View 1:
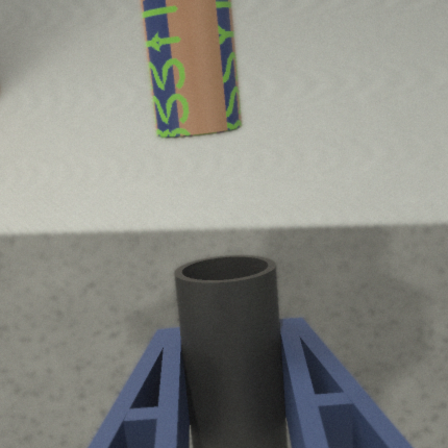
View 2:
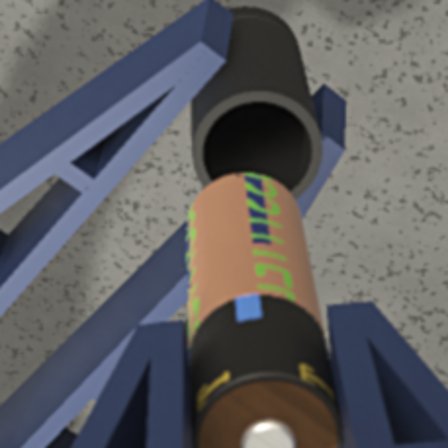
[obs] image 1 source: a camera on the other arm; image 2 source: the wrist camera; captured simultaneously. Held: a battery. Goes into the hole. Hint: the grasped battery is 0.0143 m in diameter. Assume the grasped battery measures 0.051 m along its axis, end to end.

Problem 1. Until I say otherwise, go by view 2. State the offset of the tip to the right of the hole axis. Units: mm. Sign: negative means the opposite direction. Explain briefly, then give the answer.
Tip at (244, 225), hole at (257, 153)
Gap along the axis ≈ 23.6 mm
Pushed straight in, it lands at (236, 152)
Its miss has a component of 20.4 px left
Scale that way ≈ 7.28 px/mm
Offset = 20.4 / 7.28 = 2.8 mm
=> -2.8

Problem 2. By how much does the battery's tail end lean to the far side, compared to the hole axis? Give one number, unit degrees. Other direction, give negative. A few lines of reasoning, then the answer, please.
If it were straight, the battery would be seen about 25° from end-on
It's seen about 24° from end-on
Its tail end leans 25 - 24 = 1° to the near side, so its tip points to the far side
=> -1
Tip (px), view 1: (199, 133)
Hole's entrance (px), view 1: (224, 268)
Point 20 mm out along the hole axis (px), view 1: (215, 153)
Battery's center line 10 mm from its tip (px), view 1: (193, 70)
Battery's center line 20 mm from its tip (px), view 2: (252, 297)
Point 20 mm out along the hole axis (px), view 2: (265, 213)
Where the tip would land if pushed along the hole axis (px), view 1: (212, 271)

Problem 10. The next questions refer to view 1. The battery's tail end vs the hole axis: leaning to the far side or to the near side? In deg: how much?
1° to the far side
